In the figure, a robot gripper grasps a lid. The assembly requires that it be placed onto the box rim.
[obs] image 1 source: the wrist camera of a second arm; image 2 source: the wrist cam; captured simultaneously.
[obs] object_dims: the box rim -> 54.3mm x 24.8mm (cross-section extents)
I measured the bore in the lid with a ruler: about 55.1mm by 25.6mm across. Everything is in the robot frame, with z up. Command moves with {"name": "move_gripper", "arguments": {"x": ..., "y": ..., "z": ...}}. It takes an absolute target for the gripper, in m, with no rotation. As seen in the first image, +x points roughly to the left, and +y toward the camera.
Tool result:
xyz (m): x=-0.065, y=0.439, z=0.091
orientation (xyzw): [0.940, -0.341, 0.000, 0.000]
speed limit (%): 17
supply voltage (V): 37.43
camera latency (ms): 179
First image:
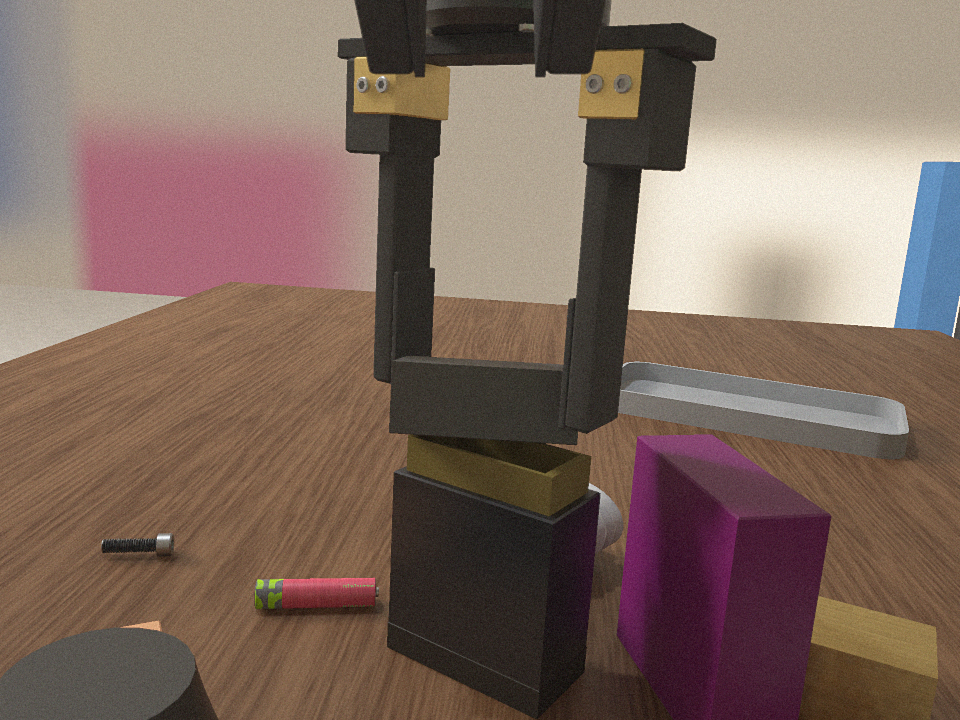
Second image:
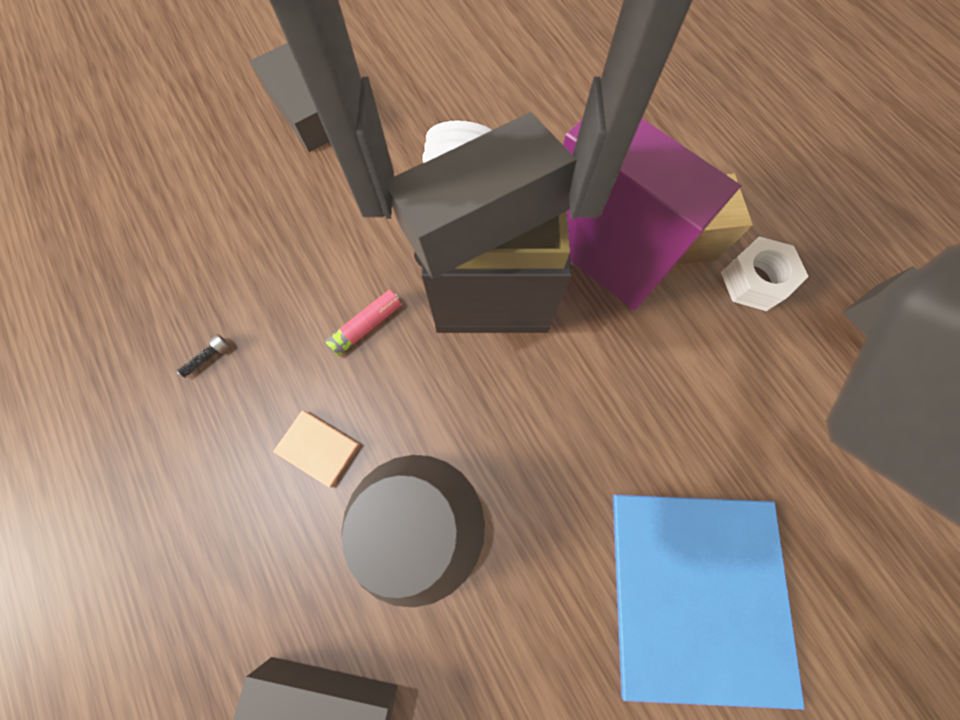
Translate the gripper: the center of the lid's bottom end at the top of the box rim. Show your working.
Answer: Now at x=-0.065, y=0.439, z=0.091
Move by x=-0.004, y=0.003, z=-0.003
x: -0.065 - 0.004 = -0.069
y: 0.439 + 0.003 = 0.442
z: 0.091 - 0.003 = 0.088
Final answer: {"name": "move_gripper", "arguments": {"x": -0.069, "y": 0.442, "z": 0.088}}
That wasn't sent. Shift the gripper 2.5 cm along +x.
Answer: {"name": "move_gripper", "arguments": {"x": -0.040, "y": 0.439, "z": 0.091}}
